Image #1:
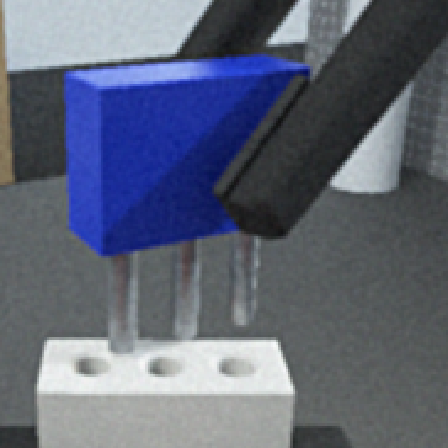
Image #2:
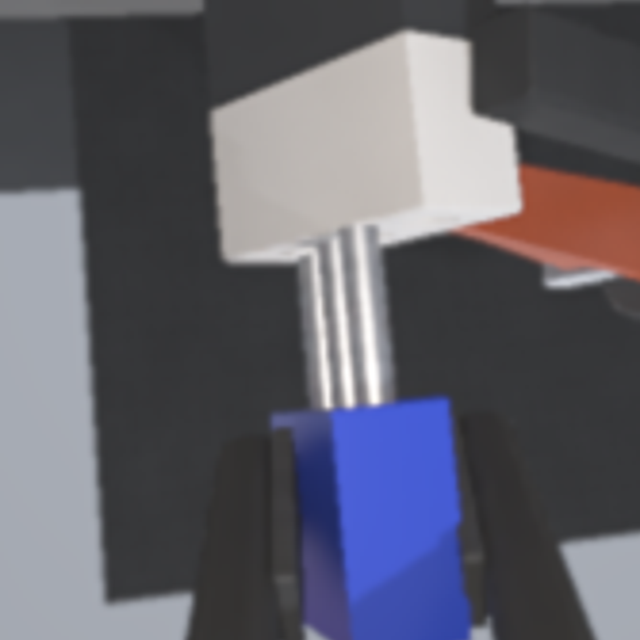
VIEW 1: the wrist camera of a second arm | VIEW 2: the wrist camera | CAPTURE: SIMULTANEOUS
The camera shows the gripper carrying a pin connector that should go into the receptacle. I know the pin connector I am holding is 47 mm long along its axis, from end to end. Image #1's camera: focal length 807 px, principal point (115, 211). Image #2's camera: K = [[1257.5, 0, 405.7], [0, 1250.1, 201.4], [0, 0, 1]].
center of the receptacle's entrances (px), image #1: (163, 363)
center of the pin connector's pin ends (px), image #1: (183, 332)
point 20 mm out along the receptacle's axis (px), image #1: (165, 254)
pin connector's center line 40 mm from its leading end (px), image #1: (189, 110)
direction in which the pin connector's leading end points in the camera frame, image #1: [0.01, 0.94, 0.34]
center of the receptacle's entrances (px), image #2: (364, 237)
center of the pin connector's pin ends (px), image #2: (335, 242)
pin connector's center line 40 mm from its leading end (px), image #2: (365, 571)
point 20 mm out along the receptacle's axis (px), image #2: (379, 390)
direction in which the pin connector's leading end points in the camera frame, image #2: [-0.10, -0.98, 0.15]
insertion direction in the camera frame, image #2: [-0.10, -0.98, 0.15]
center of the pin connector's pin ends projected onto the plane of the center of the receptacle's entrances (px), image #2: (334, 232)
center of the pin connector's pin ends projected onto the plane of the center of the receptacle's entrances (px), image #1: (183, 339)
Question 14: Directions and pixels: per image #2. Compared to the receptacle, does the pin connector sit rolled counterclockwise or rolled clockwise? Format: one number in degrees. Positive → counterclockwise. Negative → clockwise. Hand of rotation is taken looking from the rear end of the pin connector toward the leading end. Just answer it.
+26
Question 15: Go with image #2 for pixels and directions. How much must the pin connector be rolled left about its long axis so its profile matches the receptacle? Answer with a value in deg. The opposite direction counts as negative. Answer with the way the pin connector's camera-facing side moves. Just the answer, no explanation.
-26
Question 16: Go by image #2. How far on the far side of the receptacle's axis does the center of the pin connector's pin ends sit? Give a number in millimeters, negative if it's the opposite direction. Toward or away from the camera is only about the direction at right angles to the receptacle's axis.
-8.4
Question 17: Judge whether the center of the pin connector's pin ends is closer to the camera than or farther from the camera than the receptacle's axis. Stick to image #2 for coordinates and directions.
closer
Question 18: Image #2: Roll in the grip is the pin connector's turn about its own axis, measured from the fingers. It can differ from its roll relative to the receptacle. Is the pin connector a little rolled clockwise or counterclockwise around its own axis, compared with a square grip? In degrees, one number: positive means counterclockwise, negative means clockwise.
-14
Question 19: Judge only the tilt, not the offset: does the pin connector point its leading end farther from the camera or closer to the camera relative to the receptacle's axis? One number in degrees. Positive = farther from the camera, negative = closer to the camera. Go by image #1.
0
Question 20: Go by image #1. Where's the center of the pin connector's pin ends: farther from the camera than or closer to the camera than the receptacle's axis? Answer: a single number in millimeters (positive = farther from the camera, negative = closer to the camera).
+8.6
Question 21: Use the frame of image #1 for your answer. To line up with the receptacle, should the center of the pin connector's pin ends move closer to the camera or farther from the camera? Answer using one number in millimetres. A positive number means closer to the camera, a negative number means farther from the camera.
+8.6
